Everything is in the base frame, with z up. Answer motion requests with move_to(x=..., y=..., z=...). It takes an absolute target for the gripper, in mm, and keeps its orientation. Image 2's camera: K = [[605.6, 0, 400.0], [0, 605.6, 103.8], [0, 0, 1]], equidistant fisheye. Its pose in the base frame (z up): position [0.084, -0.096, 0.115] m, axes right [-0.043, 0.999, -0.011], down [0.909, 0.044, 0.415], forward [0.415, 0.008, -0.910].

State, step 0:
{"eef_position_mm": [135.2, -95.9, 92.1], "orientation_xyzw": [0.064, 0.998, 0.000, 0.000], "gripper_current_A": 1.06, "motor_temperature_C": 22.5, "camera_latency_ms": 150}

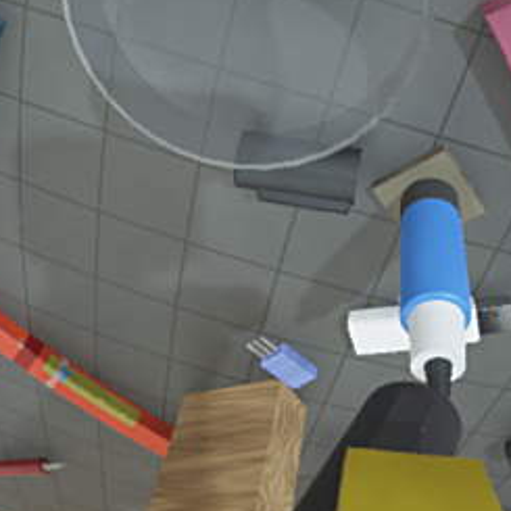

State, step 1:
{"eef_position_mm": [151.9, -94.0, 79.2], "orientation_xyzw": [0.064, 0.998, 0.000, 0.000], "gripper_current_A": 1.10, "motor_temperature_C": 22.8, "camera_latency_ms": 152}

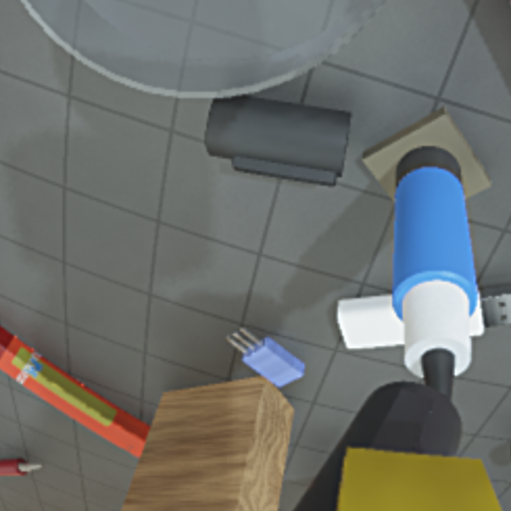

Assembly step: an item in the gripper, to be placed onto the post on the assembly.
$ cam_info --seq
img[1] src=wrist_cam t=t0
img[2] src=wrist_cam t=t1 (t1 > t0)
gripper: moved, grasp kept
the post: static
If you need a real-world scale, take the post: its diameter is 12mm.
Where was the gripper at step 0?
[135.2, -95.9, 92.1]
